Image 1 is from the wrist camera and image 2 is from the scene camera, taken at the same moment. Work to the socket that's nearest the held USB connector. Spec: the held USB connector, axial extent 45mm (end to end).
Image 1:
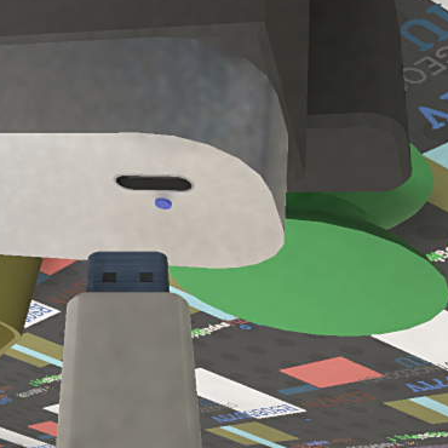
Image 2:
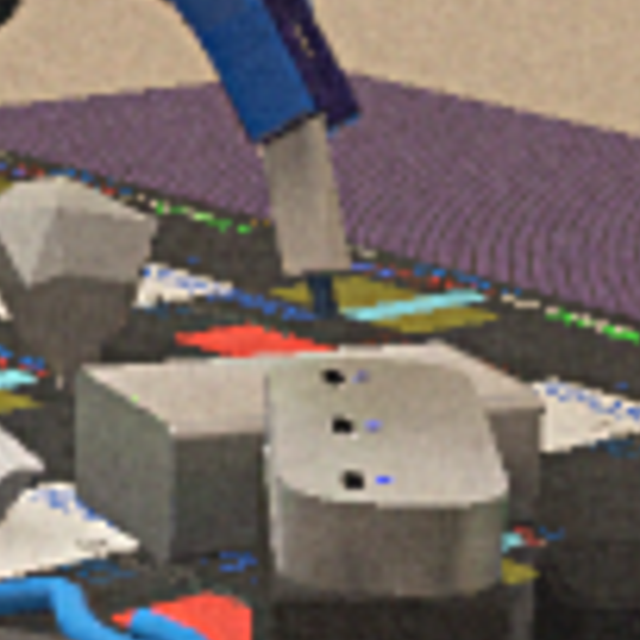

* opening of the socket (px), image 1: (153, 182)
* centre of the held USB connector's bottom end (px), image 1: (127, 258)
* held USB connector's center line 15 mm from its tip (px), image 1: (128, 403)
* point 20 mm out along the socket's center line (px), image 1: (118, 373)
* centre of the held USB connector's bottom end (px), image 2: (327, 318)
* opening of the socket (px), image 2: (333, 377)
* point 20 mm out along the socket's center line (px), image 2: (339, 250)
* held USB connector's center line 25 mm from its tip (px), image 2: (296, 157)
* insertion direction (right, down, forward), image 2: [-0.06, 0.93, 0.37]
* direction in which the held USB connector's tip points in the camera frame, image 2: [0.19, 0.98, 0.12]
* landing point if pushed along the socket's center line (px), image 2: (324, 378)
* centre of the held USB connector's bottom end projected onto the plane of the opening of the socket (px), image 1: (143, 176)
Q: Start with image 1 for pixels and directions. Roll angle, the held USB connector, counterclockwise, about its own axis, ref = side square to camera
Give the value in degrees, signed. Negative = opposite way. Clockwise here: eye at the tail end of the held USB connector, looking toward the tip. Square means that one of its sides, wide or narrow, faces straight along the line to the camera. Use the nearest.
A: 0
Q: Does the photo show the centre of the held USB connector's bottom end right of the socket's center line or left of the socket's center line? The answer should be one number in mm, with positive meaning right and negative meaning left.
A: -1.2
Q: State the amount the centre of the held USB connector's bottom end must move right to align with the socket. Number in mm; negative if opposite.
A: 1.2
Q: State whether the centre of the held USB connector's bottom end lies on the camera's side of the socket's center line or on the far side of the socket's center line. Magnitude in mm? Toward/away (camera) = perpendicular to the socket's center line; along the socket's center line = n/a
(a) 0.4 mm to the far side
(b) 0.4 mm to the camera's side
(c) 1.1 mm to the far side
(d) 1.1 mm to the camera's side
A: d
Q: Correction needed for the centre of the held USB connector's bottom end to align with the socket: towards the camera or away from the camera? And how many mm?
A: away, 1.1 mm
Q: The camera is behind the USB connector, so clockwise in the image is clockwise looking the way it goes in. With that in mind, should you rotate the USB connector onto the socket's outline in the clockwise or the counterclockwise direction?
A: Rotate it in the counterclockwise direction.
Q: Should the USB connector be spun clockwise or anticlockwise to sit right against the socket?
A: anticlockwise
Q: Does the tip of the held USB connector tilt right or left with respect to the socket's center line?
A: left
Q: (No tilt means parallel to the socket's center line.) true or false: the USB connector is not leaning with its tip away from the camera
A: false
